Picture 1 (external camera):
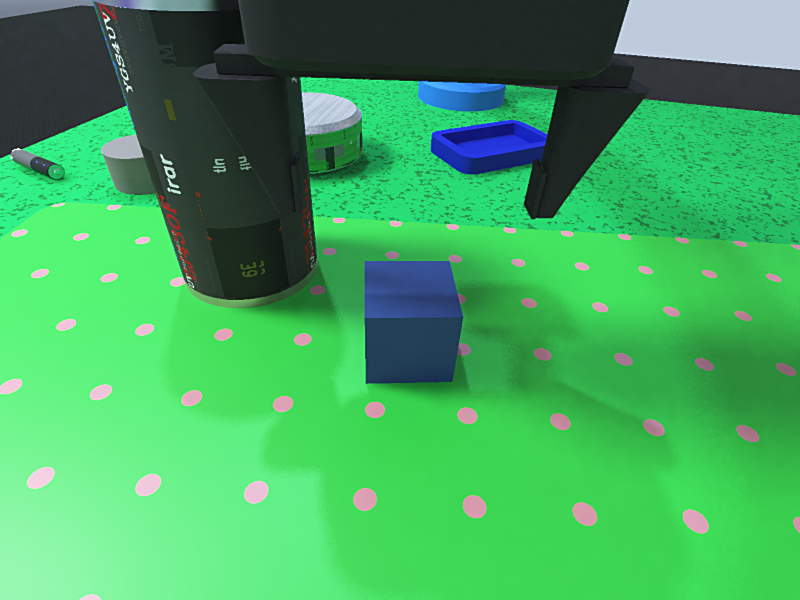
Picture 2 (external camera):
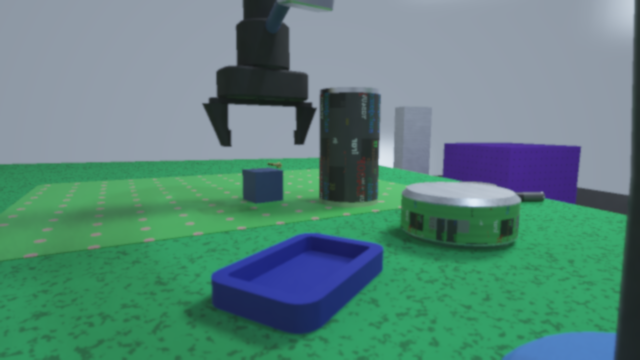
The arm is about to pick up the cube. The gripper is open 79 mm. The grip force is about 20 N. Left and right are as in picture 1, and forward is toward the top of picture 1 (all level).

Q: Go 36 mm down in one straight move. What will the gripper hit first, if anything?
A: Nothing
